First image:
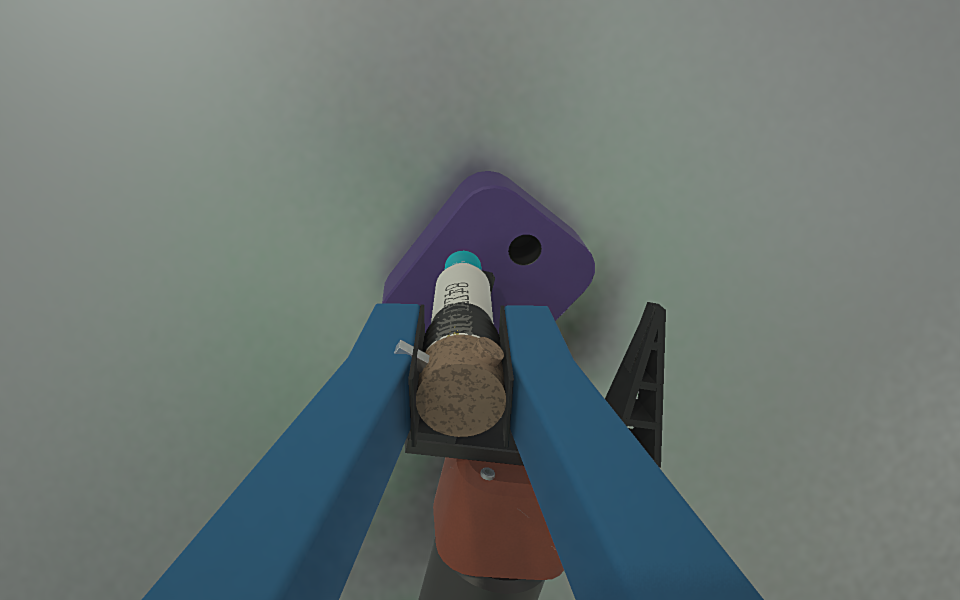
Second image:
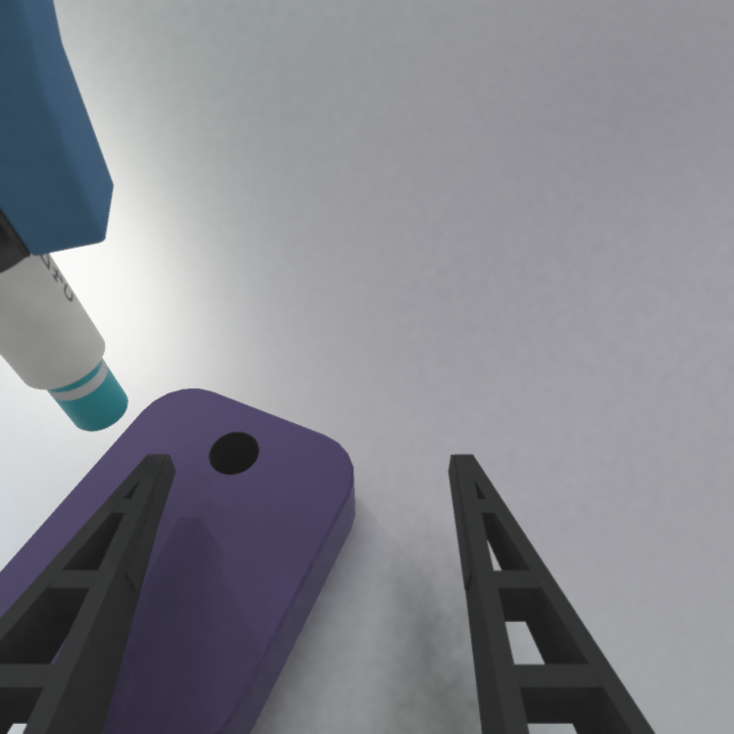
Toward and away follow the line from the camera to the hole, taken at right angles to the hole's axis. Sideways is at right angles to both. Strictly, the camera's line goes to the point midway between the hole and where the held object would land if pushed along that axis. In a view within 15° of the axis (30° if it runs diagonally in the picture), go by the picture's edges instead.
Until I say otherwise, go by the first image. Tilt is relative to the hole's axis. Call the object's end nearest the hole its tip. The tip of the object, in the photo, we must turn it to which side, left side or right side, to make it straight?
left
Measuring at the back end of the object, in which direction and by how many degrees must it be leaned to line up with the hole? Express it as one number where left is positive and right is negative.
-3.3°
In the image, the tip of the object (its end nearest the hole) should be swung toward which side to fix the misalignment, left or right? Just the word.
left
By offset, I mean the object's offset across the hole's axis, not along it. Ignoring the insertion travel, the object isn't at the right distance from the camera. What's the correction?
Move it farther from the camera.
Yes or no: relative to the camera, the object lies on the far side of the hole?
No
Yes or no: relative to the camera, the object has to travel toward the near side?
No
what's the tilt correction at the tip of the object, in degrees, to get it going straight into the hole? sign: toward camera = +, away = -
+4.2°
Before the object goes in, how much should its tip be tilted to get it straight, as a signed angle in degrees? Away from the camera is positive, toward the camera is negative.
-4.2°
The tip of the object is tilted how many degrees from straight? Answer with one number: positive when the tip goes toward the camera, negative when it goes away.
-4.2°
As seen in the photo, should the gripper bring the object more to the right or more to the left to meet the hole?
It should bring it more to the right.
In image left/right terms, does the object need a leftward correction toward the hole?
No
